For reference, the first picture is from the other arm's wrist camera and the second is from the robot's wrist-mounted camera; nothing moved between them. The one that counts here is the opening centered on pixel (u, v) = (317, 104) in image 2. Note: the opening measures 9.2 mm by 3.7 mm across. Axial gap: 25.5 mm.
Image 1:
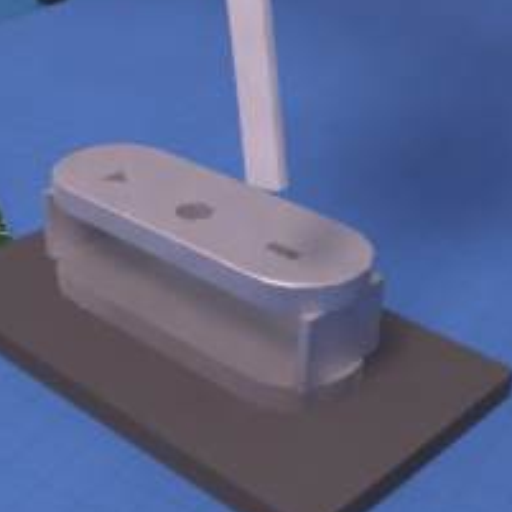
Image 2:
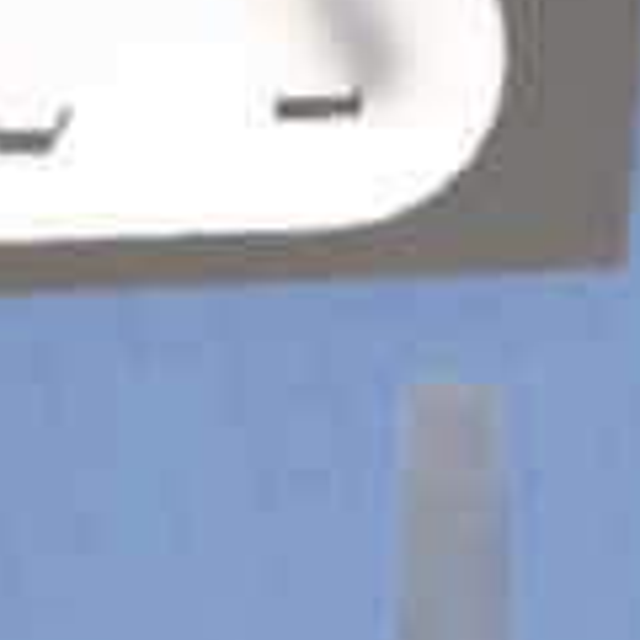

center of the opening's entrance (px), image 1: (283,251)
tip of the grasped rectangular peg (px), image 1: (267,188)
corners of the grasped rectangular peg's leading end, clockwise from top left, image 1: (249,187), (256,184), (285,189), (278,192)
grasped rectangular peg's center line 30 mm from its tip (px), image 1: (253,45)
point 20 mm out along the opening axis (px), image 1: (287,172)
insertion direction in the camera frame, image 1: [0.03, 0.84, 0.54]
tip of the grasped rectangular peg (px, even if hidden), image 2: (452,387)
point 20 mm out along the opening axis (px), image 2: (341,188)
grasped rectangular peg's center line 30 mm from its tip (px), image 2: (451,568)
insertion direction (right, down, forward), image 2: [-0.17, -0.43, 0.89]
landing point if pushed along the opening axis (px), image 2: (411,266)
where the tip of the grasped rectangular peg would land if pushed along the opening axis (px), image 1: (262,295)
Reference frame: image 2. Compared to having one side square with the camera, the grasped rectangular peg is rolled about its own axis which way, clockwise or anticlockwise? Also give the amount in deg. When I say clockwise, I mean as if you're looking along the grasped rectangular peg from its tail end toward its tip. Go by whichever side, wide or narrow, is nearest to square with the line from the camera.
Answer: 0°
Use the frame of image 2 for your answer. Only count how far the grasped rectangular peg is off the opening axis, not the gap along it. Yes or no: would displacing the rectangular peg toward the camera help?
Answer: Yes
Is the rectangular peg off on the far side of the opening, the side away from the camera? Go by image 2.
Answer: Yes
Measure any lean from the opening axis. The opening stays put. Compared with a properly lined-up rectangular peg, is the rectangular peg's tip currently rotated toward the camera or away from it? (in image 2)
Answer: The tip is rotated 4° away from the camera.
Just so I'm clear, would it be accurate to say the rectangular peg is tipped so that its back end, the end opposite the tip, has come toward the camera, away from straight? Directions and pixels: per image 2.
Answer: Yes
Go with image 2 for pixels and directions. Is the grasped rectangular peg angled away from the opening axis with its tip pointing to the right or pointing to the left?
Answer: right
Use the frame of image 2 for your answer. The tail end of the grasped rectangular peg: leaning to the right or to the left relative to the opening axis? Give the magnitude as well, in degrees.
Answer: left, 9°
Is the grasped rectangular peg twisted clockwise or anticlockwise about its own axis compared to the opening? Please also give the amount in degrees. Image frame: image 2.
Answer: anticlockwise, 2°
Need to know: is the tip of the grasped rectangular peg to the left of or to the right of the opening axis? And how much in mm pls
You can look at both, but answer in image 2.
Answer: right, 4.2 mm
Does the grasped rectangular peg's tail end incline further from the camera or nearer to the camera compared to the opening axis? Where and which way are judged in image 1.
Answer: further
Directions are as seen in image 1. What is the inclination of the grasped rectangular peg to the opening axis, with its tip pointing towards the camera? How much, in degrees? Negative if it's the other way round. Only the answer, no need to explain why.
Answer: 7
